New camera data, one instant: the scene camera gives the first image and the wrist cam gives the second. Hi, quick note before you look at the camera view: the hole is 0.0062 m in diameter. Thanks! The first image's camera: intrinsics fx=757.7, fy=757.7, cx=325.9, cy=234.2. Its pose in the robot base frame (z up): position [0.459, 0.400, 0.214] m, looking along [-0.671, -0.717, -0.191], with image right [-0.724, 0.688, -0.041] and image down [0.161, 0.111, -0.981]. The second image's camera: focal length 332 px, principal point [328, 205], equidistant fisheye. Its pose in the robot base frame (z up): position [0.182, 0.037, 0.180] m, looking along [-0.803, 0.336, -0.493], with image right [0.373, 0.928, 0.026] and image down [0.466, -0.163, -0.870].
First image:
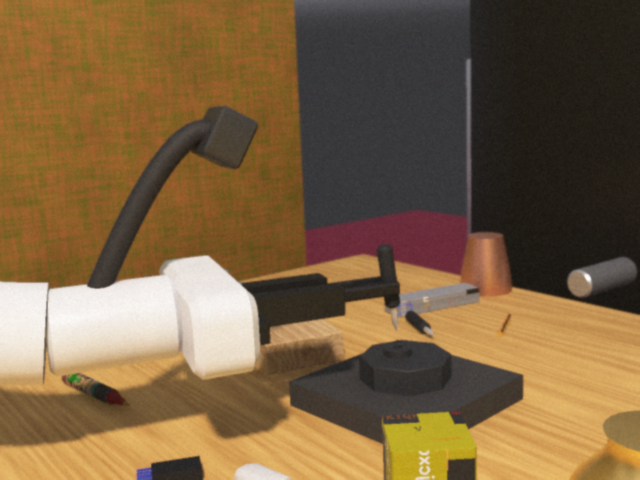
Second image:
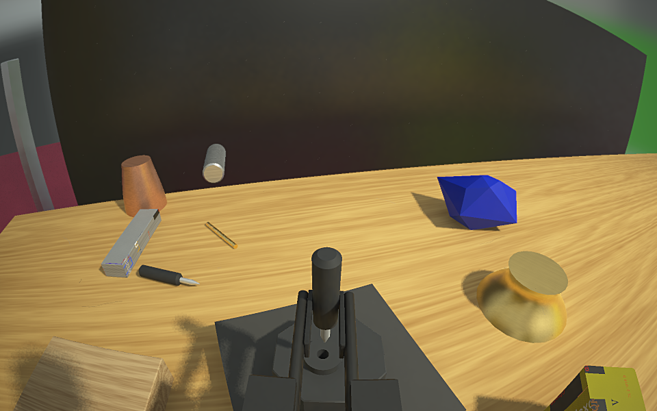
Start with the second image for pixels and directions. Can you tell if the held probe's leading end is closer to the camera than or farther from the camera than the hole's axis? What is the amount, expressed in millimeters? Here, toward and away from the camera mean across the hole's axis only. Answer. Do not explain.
1 mm closer
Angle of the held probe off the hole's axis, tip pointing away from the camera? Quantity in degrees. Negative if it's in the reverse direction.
7
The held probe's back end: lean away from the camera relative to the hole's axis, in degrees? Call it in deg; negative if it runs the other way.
-7
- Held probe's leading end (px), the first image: [396, 331]
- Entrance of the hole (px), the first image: [397, 346]
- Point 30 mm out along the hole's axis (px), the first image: [396, 304]
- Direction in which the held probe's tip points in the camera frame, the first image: [0.16, 0.96, 0.23]
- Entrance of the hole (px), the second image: [322, 354]
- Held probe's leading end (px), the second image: [324, 341]
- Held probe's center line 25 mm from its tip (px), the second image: [325, 312]
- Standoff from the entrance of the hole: 12 mm
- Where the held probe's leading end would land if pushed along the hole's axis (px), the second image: [324, 355]
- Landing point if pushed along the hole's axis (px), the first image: [397, 347]
